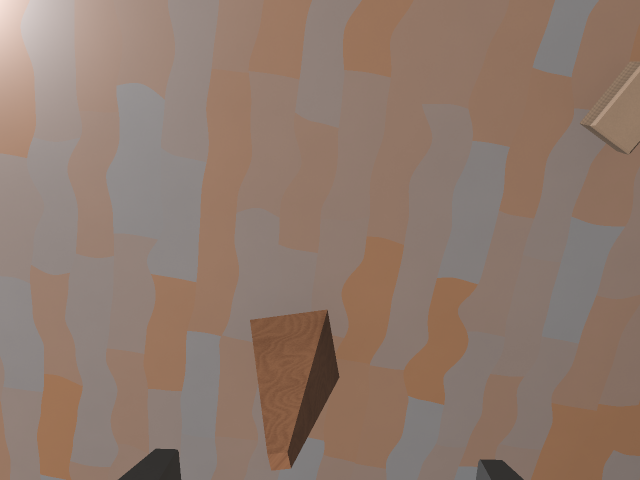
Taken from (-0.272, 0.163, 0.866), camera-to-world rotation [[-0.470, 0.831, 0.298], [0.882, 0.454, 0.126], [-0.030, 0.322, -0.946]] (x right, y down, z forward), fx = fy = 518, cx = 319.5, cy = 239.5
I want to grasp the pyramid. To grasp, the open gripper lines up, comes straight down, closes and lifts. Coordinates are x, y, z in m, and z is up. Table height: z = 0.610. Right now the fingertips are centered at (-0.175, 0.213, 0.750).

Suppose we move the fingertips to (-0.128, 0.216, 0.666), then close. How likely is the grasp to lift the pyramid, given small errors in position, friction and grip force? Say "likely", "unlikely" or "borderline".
likely

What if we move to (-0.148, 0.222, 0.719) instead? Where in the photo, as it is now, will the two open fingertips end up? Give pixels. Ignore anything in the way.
(198, 469) and (429, 477)

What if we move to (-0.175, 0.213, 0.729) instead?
(199, 422) and (458, 430)
